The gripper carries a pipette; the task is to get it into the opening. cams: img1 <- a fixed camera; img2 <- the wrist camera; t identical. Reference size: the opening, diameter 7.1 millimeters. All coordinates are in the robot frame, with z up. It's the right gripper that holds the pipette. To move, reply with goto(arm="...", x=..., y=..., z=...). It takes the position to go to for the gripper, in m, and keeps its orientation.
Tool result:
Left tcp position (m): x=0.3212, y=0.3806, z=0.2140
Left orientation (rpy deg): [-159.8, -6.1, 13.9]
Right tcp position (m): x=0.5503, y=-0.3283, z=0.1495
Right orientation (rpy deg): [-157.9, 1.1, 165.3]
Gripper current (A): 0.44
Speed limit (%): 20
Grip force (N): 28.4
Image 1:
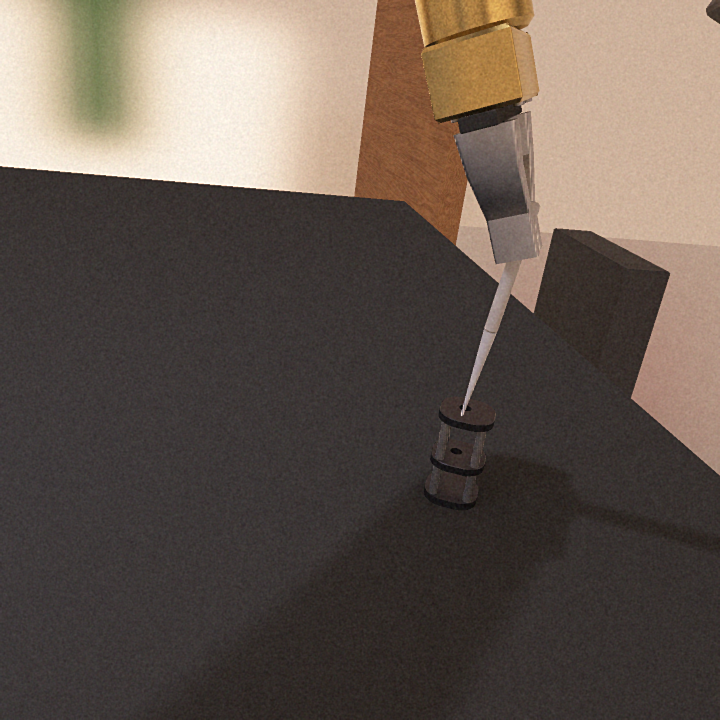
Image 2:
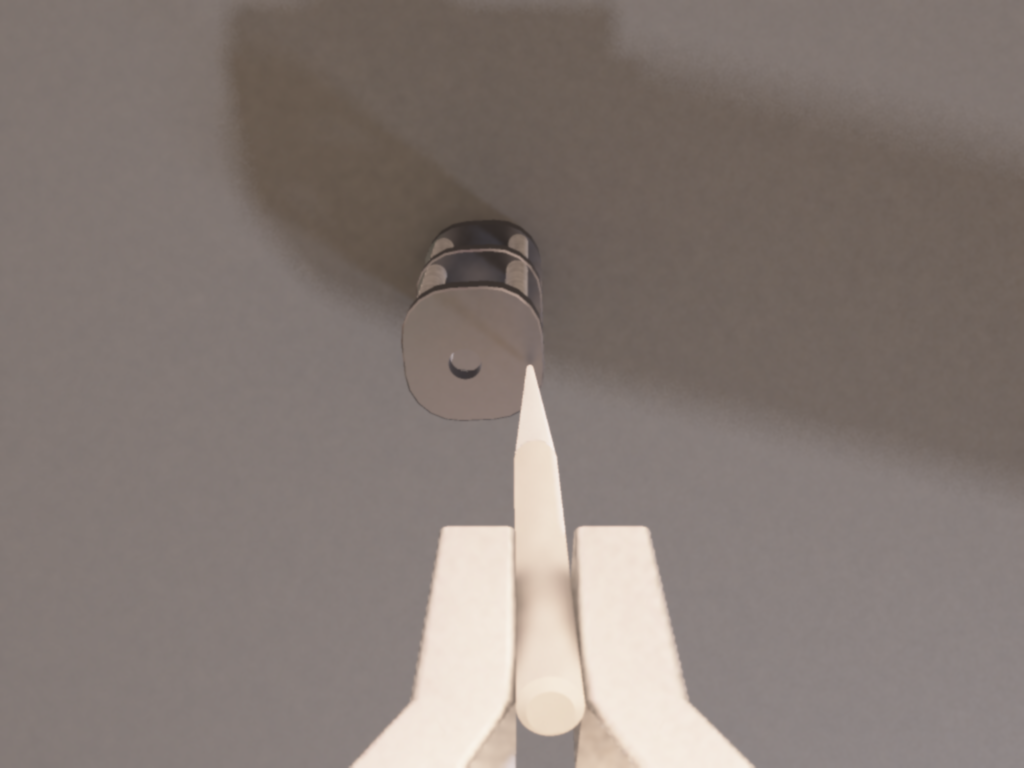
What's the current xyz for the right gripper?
x=0.5503, y=-0.3283, z=0.1495
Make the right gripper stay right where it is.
goto(arm="right", x=0.5503, y=-0.3283, z=0.1495)
